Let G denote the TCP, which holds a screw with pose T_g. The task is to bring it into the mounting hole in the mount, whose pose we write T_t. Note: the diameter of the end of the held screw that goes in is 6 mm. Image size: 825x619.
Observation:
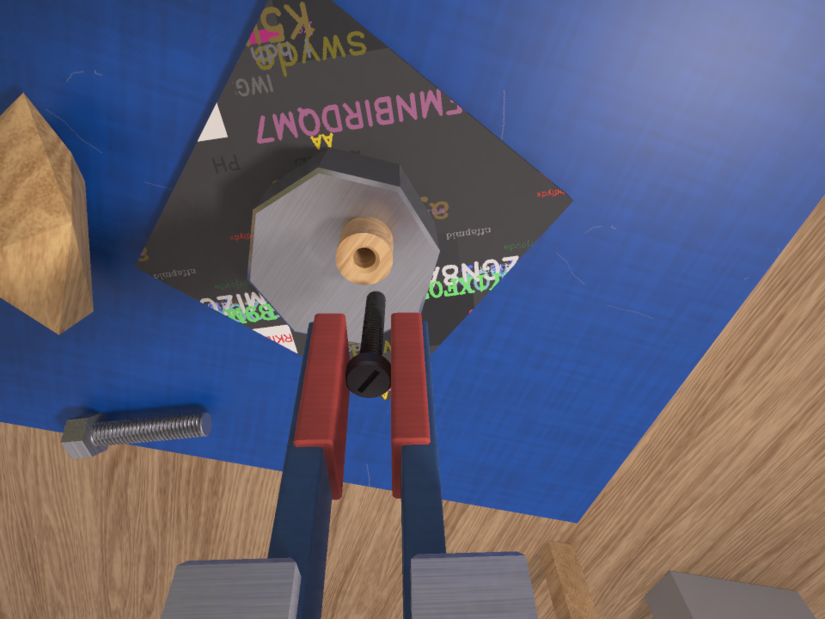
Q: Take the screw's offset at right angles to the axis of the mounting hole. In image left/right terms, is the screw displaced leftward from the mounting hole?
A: No
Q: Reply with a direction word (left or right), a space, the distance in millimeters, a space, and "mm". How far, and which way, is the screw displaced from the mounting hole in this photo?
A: right 4.8 mm
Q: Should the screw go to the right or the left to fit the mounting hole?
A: It should go to the left.
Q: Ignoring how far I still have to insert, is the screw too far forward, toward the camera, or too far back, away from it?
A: It's too far back.
